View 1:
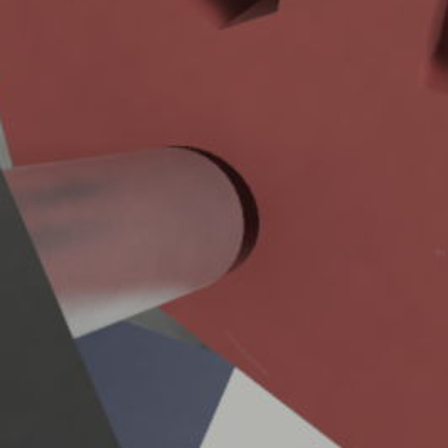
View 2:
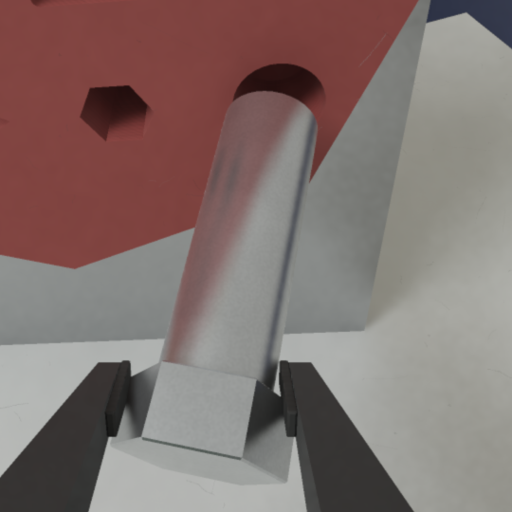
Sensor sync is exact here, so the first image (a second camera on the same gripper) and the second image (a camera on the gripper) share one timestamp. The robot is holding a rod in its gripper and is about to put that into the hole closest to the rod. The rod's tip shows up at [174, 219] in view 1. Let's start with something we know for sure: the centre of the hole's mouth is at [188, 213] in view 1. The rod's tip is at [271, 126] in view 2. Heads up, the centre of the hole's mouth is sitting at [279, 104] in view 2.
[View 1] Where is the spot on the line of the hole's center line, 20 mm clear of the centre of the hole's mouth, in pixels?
[156, 249]
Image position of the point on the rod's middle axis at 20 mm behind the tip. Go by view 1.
[127, 231]
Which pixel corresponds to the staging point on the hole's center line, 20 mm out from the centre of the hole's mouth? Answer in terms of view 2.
[282, 144]
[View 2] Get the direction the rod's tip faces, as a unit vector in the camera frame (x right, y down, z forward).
[0.20, -0.86, 0.47]
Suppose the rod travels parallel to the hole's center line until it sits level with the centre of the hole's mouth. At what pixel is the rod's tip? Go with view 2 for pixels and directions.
[269, 104]
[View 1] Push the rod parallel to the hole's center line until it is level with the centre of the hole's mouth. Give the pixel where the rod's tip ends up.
[191, 200]
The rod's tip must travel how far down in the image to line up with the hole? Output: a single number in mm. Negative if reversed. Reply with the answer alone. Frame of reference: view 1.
3.1
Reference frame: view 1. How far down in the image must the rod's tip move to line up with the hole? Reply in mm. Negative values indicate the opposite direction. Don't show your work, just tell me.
3.1
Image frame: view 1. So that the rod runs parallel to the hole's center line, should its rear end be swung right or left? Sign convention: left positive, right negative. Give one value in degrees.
-8
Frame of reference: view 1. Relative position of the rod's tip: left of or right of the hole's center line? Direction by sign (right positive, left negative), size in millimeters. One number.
0.5
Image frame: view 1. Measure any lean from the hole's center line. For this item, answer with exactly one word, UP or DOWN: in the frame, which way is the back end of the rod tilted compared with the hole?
UP
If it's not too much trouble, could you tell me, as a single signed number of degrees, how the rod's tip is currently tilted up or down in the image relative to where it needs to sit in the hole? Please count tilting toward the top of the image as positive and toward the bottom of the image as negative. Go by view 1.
-13°
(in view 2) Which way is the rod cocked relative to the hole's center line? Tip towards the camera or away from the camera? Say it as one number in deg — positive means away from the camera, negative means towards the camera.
-9
